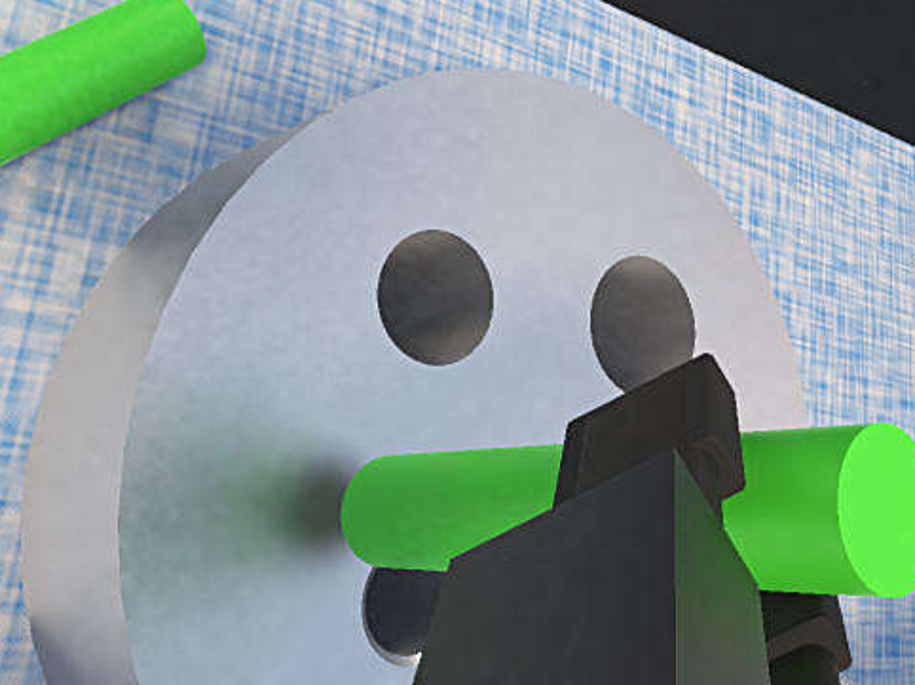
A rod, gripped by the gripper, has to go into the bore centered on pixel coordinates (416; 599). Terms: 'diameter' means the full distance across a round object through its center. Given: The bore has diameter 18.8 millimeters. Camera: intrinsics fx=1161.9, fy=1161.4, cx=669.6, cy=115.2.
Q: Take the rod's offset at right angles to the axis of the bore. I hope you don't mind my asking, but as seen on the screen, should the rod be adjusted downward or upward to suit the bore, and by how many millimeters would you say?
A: Downward, 14 mm
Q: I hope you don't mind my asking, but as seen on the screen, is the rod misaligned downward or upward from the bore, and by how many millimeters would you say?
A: Upward, 14 mm
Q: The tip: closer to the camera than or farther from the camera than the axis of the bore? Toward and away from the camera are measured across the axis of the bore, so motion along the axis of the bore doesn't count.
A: closer
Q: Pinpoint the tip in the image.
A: (389, 510)
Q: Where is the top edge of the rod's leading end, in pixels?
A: (396, 455)
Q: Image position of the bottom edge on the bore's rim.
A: (409, 657)
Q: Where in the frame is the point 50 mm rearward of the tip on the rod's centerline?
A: (578, 509)
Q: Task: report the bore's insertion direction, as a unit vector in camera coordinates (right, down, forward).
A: [-0.69, 0.23, 0.69]
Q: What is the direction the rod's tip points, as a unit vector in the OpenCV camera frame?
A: [-0.69, 0.23, 0.68]
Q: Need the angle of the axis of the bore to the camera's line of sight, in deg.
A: 32°
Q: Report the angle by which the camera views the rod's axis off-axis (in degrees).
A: 31°
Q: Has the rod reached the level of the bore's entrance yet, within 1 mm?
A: no
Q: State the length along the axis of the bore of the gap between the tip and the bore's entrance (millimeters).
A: 11 mm
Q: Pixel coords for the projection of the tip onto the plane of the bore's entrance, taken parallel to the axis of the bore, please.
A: (357, 510)
